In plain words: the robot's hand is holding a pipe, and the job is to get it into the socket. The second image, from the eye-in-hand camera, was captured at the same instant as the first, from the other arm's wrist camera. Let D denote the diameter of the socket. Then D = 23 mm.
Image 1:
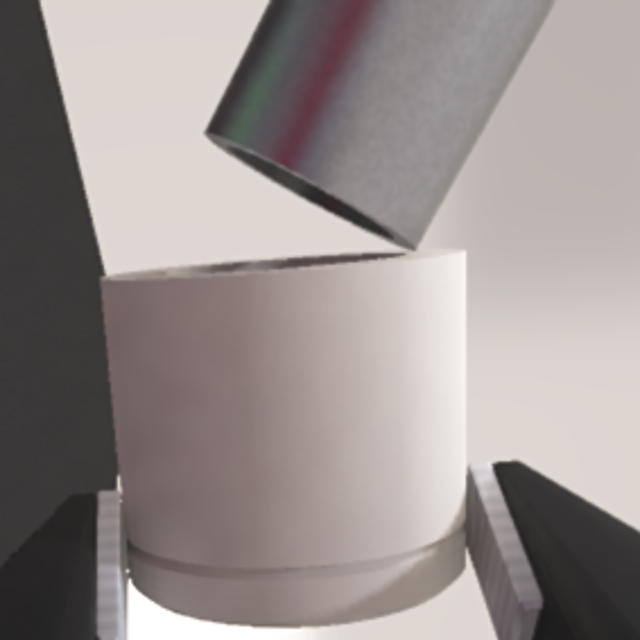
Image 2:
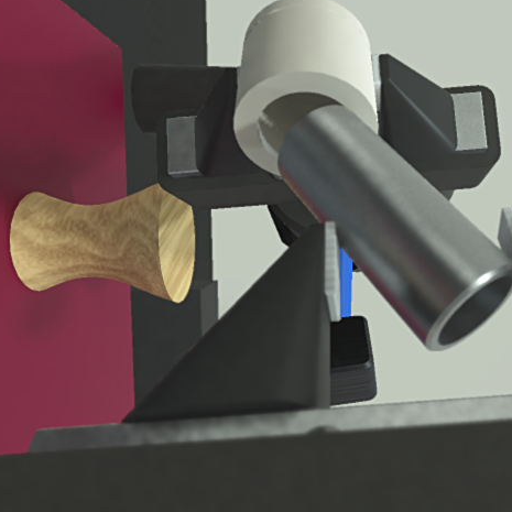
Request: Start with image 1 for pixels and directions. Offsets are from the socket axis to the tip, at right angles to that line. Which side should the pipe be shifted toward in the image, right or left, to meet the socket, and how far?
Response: Left, 3.1 mm
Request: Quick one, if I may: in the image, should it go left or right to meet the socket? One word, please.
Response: left
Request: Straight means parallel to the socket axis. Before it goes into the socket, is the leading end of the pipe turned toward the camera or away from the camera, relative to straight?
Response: toward
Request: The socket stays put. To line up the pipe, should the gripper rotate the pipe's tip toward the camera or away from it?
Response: Rotate the tip 4° away from the camera.
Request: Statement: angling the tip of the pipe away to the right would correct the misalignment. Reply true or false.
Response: true
